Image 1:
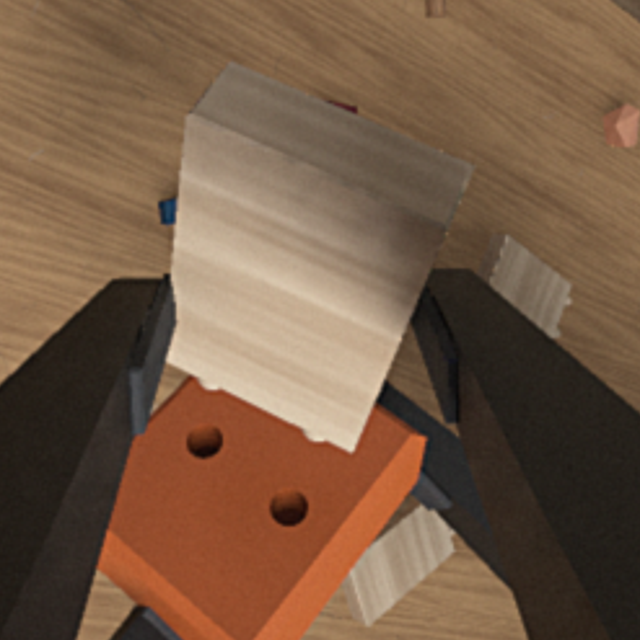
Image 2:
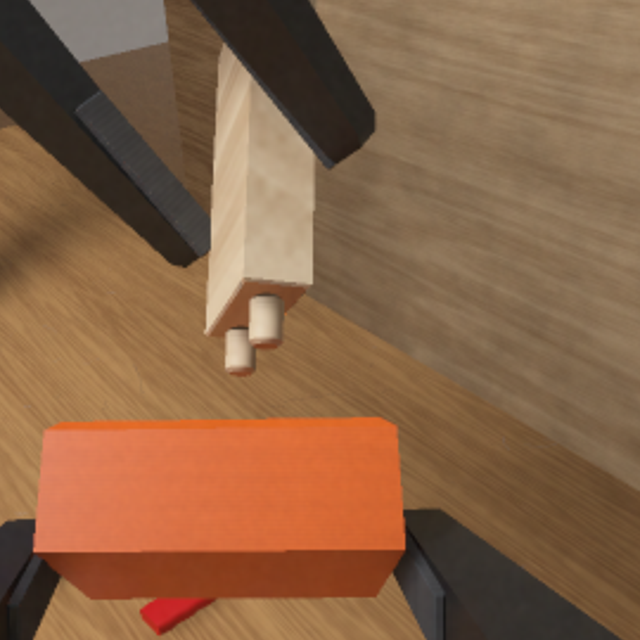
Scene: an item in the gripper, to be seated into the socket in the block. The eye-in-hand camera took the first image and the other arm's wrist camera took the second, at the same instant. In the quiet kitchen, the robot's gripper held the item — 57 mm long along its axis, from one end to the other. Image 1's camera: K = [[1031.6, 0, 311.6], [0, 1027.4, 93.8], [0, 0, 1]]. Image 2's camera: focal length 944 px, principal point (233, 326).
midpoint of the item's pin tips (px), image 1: (264, 401)
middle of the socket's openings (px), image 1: (245, 473)
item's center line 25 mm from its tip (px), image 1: (288, 307)
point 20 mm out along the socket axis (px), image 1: (242, 404)
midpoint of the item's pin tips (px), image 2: (252, 360)
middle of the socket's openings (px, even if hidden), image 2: (218, 456)
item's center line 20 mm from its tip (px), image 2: (256, 229)
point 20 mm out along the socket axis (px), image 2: (219, 322)
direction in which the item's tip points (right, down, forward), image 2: [-0.04, 0.96, -0.29]
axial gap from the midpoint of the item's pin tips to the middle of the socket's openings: 14.0 mm
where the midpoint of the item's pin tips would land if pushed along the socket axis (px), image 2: (253, 456)
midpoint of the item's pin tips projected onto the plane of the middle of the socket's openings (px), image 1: (265, 449)

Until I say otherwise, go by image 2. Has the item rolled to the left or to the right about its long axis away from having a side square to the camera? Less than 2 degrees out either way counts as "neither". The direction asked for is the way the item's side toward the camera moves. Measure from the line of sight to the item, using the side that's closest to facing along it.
right

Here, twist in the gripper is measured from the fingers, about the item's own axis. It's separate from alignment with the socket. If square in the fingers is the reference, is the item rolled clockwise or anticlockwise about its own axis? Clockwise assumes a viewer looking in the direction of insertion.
clockwise

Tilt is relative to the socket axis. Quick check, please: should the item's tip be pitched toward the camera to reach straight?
Yes

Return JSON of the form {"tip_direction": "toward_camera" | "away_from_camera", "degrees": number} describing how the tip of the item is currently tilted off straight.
{"tip_direction": "away_from_camera", "degrees": 8}

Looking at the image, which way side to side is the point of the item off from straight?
Left

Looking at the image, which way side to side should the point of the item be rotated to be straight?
Right

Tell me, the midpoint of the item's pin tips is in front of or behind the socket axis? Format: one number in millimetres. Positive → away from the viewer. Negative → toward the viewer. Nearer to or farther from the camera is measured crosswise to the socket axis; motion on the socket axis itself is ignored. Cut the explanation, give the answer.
0.0

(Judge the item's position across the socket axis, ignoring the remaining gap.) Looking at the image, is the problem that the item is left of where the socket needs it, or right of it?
It's right of it.

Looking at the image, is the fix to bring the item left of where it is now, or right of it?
The fix is to bring it left.

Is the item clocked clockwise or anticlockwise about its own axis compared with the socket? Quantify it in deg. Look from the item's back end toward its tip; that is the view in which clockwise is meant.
14 degrees anticlockwise

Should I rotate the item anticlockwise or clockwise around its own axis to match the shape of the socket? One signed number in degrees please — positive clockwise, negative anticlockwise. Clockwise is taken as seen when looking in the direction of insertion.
14
